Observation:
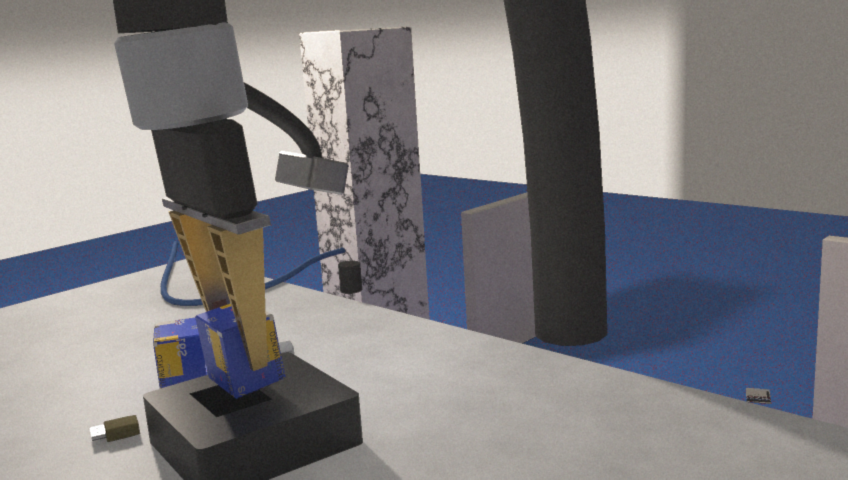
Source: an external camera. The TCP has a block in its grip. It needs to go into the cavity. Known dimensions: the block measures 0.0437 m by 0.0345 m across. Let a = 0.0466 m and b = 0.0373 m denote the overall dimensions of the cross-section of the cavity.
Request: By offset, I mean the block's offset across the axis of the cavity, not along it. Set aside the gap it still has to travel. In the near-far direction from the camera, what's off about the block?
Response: It's too far from the camera.
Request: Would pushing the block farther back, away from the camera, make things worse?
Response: Yes
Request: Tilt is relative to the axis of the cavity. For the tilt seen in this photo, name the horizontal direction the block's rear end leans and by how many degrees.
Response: Left, 5°
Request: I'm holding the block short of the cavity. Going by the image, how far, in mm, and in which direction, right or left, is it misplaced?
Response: 11.8 mm, right
